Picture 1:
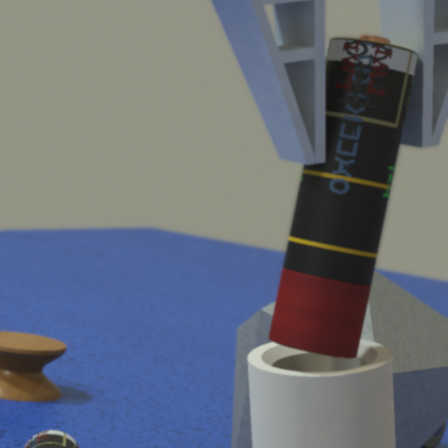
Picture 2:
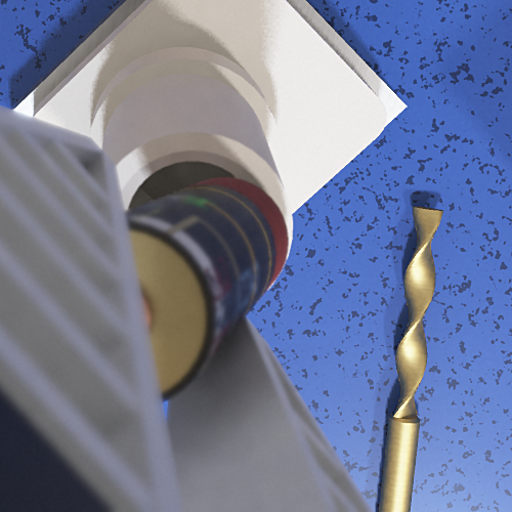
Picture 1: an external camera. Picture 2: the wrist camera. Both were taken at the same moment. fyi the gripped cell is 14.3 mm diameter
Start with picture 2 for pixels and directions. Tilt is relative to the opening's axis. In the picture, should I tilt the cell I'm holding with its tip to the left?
Yes
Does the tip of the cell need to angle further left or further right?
Further left
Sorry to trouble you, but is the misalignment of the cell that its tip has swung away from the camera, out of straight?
Yes
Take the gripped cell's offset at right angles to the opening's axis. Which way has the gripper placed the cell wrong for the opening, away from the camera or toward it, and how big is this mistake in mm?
Away from the camera, 1 mm.
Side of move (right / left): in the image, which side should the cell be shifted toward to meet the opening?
Left
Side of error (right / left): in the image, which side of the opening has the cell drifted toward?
Right
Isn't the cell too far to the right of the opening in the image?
Yes
